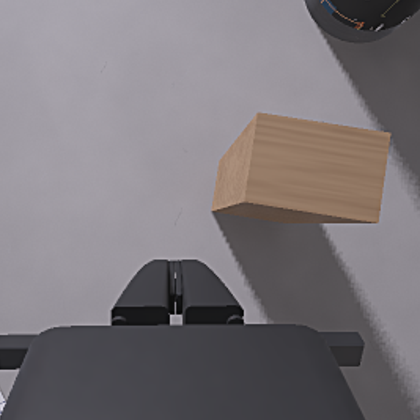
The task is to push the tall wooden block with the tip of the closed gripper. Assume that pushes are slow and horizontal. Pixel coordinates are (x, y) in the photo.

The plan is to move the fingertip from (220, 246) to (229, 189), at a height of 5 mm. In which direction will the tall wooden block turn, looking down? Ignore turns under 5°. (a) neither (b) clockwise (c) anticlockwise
b

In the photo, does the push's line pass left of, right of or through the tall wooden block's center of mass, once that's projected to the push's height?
Left of it

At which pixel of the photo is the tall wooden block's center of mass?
(275, 183)

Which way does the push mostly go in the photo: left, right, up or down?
up
